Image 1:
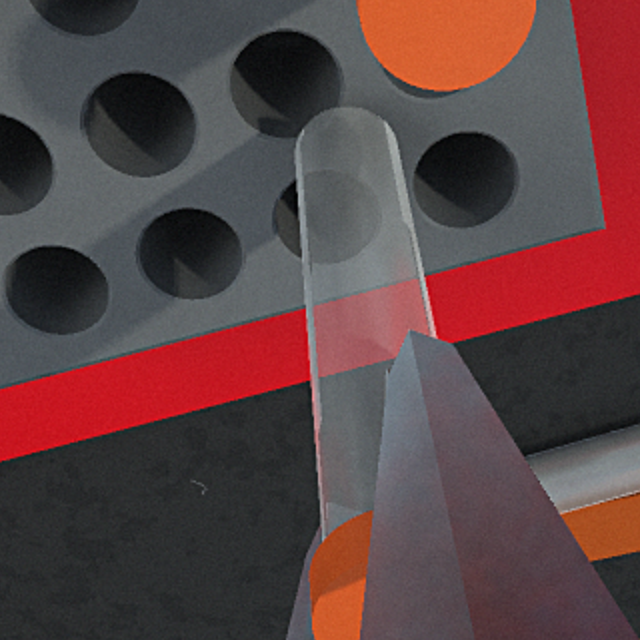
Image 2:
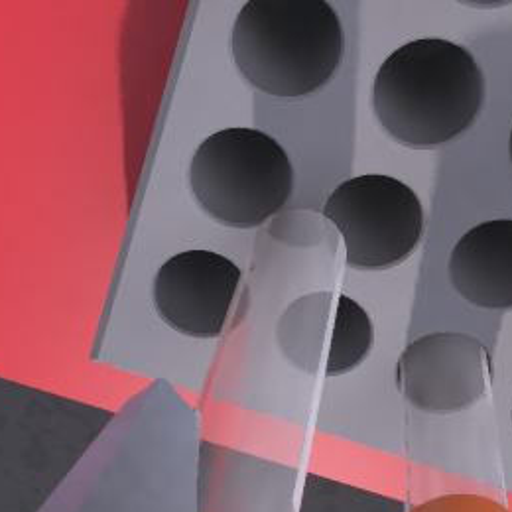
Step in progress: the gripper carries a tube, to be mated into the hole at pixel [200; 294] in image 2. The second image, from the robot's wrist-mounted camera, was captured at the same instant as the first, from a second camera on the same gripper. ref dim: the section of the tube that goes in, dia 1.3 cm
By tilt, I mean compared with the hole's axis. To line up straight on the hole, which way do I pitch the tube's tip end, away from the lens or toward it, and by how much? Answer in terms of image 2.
Toward the lens, 2.1°

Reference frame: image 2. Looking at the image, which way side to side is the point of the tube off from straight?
Right

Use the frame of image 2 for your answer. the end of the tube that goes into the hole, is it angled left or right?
right

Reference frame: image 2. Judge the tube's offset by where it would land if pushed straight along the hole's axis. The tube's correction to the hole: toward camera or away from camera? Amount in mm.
Away from camera, 12 mm.

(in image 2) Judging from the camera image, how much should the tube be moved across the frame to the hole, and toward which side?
13 mm toward the left
